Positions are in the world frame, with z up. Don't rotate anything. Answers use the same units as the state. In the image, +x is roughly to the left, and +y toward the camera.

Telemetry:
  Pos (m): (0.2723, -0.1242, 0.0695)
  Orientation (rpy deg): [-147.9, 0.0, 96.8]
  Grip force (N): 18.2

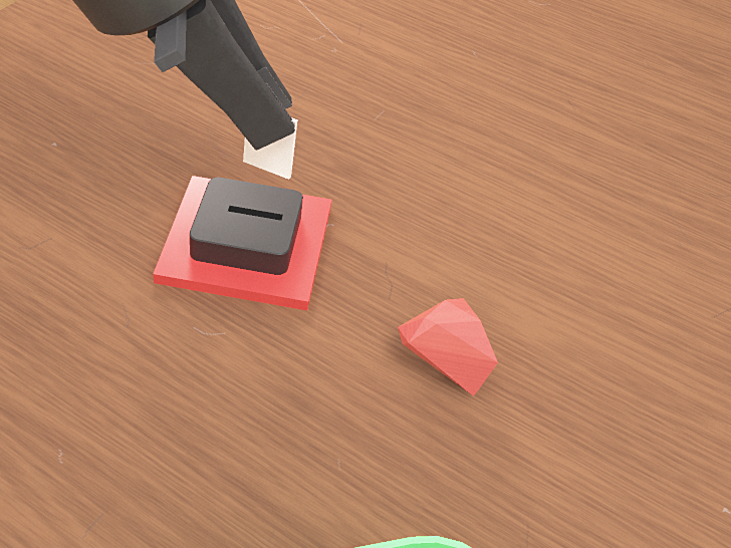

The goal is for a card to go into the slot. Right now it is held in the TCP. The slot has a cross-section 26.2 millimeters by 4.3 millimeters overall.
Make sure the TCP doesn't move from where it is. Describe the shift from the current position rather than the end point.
(0.0000, 0.0000, 0.0000)
